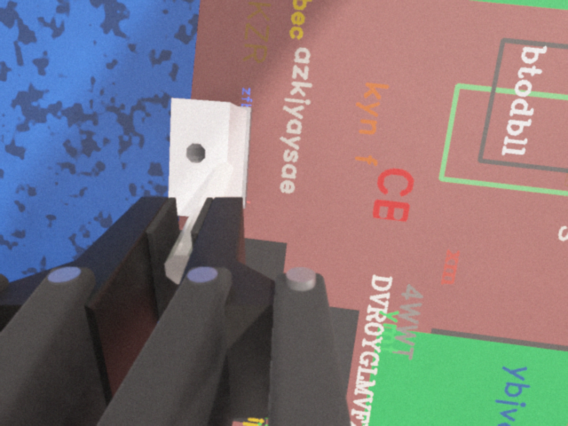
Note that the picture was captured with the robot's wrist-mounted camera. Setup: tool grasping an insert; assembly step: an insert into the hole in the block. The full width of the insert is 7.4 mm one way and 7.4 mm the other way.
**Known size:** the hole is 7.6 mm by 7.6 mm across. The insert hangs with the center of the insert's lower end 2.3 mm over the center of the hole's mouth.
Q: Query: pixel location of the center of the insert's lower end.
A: (224, 171)

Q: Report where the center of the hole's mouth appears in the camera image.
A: (195, 153)

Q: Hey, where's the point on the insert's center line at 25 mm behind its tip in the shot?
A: (214, 194)

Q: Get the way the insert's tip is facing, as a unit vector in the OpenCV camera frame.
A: [0.00, -0.40, 0.92]

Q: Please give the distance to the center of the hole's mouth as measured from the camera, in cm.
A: 17.2 cm

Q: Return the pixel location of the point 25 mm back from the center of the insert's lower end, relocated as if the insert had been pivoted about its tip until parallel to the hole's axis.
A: (208, 176)

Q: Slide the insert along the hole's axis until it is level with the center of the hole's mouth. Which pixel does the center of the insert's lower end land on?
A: (225, 171)

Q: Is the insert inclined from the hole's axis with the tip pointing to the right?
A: No

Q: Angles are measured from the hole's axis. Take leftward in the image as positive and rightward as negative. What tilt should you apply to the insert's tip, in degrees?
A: -3.6°

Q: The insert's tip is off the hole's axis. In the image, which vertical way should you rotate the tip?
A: Down

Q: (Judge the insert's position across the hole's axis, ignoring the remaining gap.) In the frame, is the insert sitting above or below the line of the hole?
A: Below

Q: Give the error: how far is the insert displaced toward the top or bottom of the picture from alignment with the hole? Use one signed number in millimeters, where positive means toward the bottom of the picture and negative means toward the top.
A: +6.9 mm
